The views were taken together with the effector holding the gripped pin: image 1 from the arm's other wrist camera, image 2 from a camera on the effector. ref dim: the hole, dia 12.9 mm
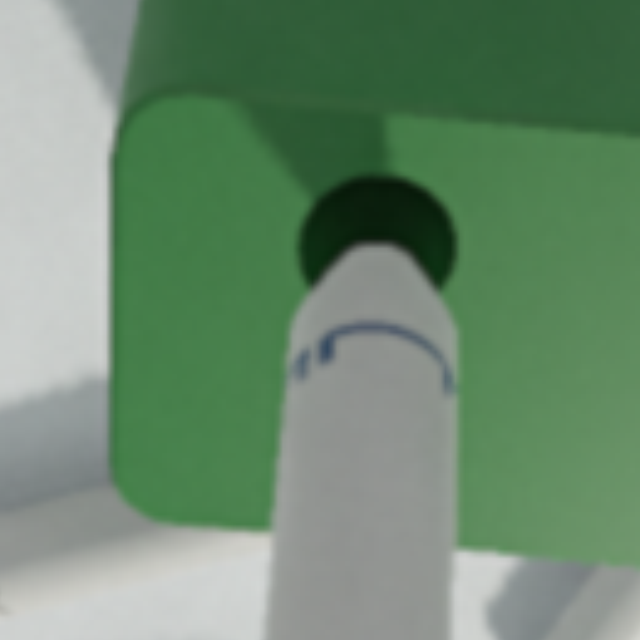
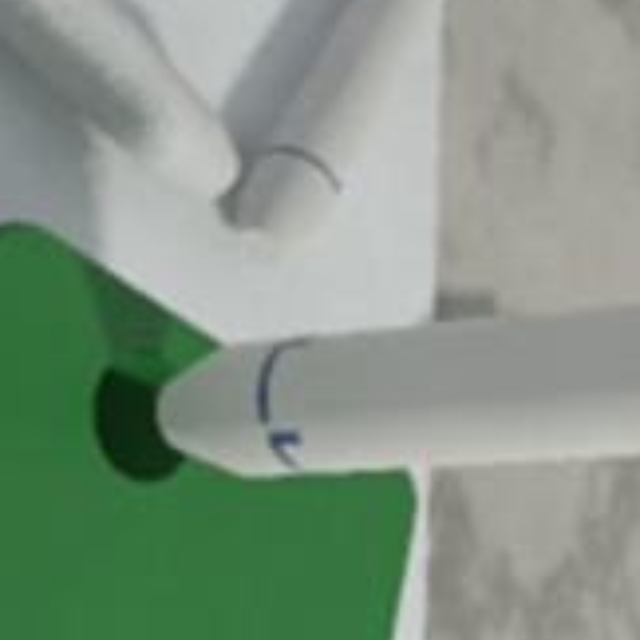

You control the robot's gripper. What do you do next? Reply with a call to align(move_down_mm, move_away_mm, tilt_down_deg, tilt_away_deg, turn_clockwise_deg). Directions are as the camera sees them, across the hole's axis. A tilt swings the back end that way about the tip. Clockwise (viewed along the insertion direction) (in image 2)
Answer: align(0.0, 0.0, 0, 1, 0)
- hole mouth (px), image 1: (377, 250)
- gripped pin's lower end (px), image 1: (375, 285)
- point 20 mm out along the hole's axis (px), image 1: (372, 405)
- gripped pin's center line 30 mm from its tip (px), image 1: (362, 542)
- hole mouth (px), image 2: (145, 416)
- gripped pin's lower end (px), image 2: (185, 413)
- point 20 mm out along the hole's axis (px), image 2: (316, 403)
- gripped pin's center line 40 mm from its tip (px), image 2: (553, 385)
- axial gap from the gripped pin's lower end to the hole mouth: 5 mm
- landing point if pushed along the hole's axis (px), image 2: (145, 416)
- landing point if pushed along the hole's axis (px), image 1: (376, 249)
